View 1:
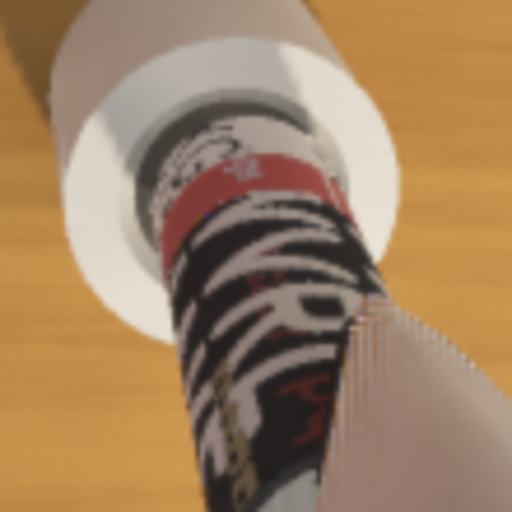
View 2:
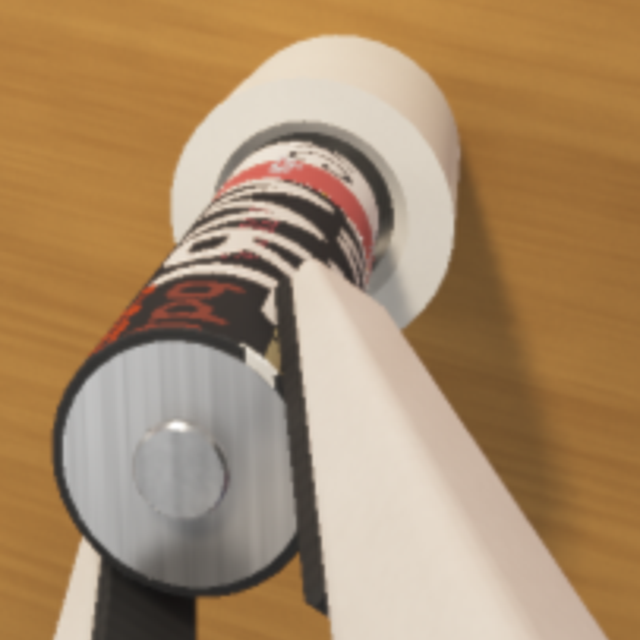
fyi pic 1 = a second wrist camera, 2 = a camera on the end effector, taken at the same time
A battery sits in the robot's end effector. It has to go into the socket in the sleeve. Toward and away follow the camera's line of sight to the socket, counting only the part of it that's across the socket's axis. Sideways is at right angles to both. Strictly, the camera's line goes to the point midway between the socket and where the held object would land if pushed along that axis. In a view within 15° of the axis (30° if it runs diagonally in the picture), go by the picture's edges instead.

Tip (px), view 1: (246, 203)
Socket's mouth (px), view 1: (235, 199)
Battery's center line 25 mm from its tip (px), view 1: (276, 302)
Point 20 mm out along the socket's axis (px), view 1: (262, 268)
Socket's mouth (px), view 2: (308, 217)
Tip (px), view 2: (298, 220)
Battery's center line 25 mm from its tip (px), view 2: (270, 278)
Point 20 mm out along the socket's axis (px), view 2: (283, 267)
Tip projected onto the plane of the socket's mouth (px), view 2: (300, 216)
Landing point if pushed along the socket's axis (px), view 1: (244, 198)
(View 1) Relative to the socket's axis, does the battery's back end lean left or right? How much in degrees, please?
Left, 2.0°
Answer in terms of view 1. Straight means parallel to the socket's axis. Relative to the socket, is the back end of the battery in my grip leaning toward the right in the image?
No
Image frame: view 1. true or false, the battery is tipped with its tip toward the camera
true
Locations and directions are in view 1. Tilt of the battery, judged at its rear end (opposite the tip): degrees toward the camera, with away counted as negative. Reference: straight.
-1.6°
